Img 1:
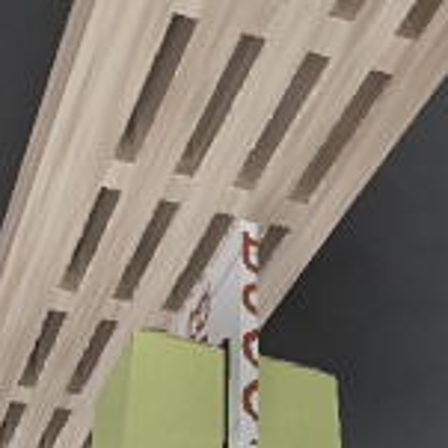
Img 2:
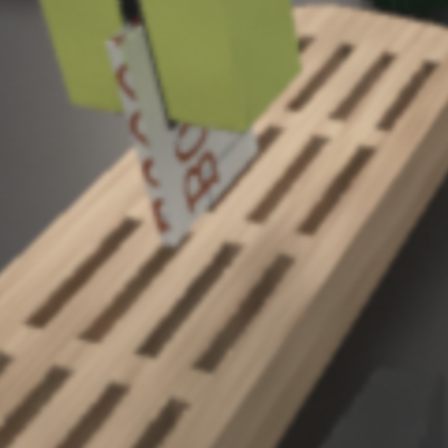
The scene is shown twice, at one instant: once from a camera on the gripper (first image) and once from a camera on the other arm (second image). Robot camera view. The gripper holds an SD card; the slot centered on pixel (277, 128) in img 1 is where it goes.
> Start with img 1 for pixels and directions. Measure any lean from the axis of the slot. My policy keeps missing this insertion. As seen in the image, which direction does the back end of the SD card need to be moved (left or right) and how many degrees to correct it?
Right, 4 degrees

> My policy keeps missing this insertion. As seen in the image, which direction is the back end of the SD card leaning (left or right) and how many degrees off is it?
Left, 4 degrees

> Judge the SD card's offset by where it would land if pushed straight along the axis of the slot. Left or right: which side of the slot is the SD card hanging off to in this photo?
left

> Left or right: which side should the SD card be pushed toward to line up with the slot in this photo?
right

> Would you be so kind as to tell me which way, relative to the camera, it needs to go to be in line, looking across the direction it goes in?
Toward the camera

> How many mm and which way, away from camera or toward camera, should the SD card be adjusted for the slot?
16.9 mm toward the camera.
